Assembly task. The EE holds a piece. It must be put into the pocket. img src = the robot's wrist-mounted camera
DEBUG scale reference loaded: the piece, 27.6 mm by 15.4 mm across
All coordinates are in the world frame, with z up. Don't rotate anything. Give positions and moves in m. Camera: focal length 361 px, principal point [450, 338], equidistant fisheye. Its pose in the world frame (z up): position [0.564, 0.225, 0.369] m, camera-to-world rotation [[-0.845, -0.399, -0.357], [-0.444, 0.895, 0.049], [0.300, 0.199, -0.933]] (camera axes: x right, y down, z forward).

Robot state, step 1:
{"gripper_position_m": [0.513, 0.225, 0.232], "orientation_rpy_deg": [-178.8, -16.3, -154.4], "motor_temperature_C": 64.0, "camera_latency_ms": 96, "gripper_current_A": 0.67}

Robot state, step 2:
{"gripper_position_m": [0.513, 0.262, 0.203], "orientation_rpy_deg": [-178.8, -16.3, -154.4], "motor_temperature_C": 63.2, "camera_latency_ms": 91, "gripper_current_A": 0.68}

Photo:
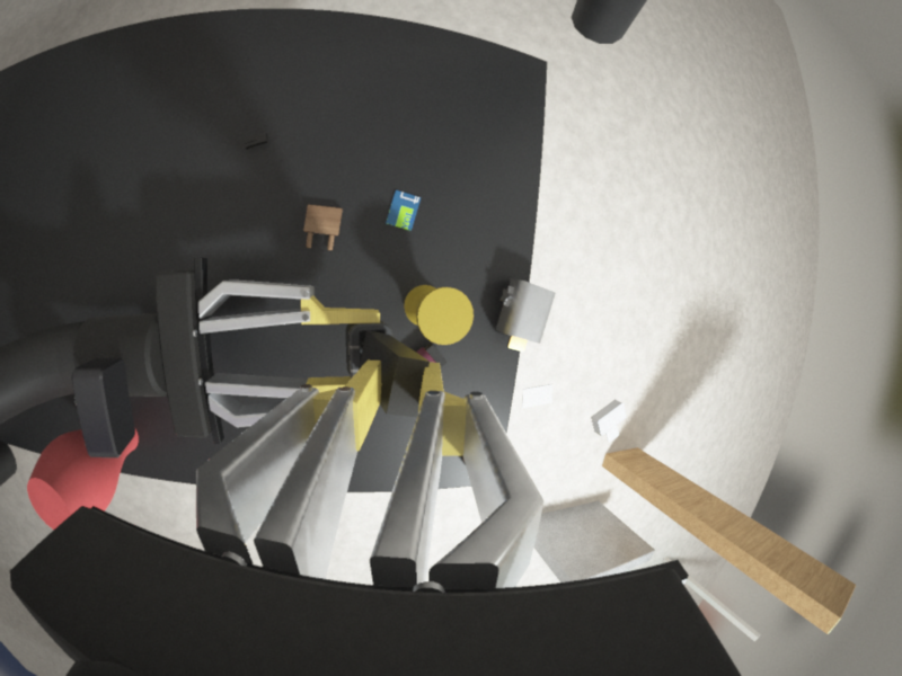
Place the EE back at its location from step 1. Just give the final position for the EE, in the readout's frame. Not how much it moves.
[0.513, 0.225, 0.232]
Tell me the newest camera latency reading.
91 ms
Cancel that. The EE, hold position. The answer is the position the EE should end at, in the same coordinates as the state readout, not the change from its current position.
[0.513, 0.262, 0.203]
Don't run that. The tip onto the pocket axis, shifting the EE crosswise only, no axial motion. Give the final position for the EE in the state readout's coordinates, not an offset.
[0.513, 0.262, 0.203]
